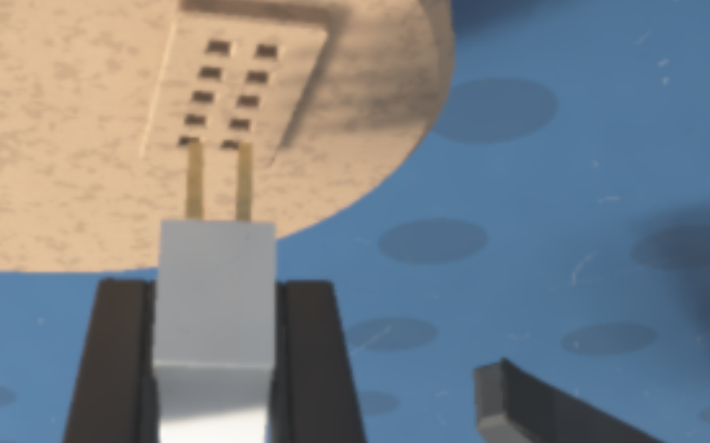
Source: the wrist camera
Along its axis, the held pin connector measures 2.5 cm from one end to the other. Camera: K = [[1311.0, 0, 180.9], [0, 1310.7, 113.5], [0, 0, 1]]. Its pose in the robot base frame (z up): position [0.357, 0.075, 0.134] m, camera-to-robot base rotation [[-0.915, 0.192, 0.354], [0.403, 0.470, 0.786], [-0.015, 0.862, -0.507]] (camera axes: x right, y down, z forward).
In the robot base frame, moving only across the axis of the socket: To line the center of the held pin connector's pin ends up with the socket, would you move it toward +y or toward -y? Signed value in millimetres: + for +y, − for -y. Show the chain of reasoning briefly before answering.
Move to the right ≈ 0.8 mm, along [-0.93, 0.38, 0.00]
Move away from the viewer ≈ -4.5 mm, along [0.38, 0.93, 0.00]
y: 0.8 × 0.38 + -4.5 × 0.93 = -3.9 mm
Answer: -3.9
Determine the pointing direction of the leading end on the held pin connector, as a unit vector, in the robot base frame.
[-0.02, 0.02, -1.00]
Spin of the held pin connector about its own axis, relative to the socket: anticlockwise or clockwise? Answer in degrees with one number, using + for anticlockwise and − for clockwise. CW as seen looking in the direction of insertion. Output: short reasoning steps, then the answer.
Across its leading end, its midline runs from [190, 189] to [250, 191]
Matched to the socket, that would run from [190, 187] to [249, 193]
So it's rolled about 10° anticlockwise
Answer: 10
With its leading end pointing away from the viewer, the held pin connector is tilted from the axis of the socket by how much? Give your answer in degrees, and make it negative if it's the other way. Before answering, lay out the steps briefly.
Leading end at [220, 190]
20 mm back along its center line: [214, 365]
If it were straight, that would be at [220, 365]
The difference has a component of 0.3 px toward the viewer
At about 3.36 px/mm, that's 0.3 / 3.36 = 0.1 mm
Its rear end leans asin(0.1 / 20) = 0° that way
Answer: 0
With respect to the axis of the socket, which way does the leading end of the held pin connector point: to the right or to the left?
Right
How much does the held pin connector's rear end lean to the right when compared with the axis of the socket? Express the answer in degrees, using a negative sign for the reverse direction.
-2
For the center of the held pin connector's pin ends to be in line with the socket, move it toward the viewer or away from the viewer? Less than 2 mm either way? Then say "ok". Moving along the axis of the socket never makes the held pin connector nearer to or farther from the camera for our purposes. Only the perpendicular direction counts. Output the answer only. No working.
Toward
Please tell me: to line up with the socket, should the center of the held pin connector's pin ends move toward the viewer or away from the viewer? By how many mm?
Toward, 4.5 mm
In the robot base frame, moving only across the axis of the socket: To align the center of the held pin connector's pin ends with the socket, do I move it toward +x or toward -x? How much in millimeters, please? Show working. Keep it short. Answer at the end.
Move to the right ≈ 0.8 mm, along [-0.93, 0.38, 0.00]
Move away from the viewer ≈ -4.5 mm, along [0.38, 0.93, 0.00]
x: 0.8 × -0.93 + -4.5 × 0.38 = -2.5 mm
Answer: -x, 2.5 mm
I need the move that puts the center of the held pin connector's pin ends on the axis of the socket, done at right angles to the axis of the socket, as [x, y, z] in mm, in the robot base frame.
[-2.4, -3.8, 0.0]
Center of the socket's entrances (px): [227, 100]
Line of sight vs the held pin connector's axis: 63°
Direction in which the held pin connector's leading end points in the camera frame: [0.04, -0.86, 0.51]
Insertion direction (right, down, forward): [0.02, -0.86, 0.51]
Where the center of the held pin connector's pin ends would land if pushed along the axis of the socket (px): [220, 121]
